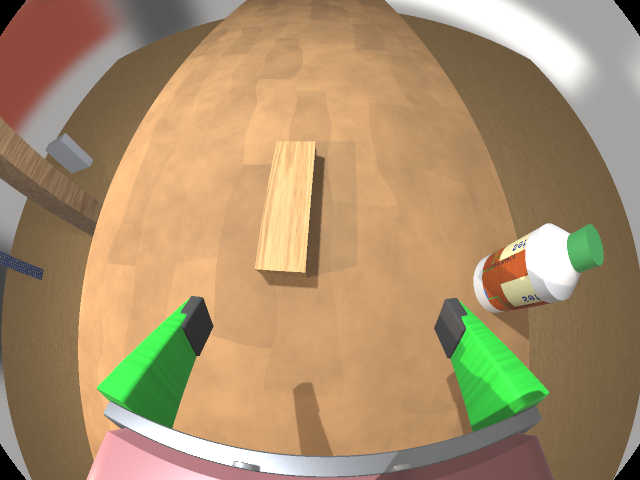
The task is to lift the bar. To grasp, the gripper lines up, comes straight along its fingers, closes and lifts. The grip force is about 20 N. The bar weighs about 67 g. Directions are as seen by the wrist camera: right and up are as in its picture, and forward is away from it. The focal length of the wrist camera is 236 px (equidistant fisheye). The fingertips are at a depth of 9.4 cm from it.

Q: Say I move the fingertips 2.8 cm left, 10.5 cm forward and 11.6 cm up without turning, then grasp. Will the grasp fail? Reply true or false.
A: true

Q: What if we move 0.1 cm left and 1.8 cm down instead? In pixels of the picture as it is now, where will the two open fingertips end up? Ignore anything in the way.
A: (212, 348) and (432, 350)

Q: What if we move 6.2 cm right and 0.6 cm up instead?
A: (350, 303) and (528, 288)

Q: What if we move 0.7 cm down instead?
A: (210, 327) and (437, 328)

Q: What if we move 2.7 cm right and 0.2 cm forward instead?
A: (266, 315) and (481, 307)
